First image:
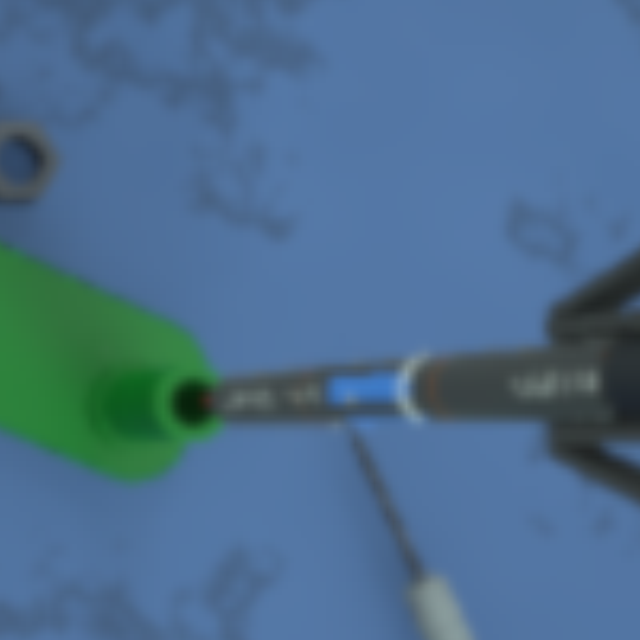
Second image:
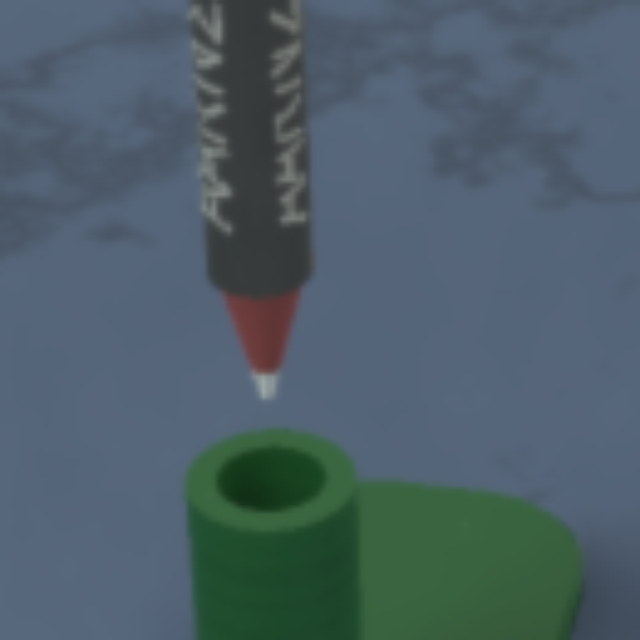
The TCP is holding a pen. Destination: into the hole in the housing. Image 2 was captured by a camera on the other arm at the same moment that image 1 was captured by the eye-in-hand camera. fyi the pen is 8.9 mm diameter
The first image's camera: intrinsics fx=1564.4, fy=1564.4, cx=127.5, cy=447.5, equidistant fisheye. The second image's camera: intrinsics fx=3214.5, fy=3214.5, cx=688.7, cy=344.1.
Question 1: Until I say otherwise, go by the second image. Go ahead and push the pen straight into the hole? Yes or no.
Yes. It's lined up and straight, so slide it straight in.
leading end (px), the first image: (209, 401)
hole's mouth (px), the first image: (193, 402)
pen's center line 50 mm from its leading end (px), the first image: (322, 395)
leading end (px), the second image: (267, 396)
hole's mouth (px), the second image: (271, 478)
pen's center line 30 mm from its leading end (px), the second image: (251, 88)
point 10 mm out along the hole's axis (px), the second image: (266, 383)
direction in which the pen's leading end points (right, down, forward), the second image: [-0.03, 0.83, 0.56]
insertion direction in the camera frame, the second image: [-0.03, 0.83, 0.56]
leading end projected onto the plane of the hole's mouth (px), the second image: (271, 478)
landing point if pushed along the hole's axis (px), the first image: (193, 402)
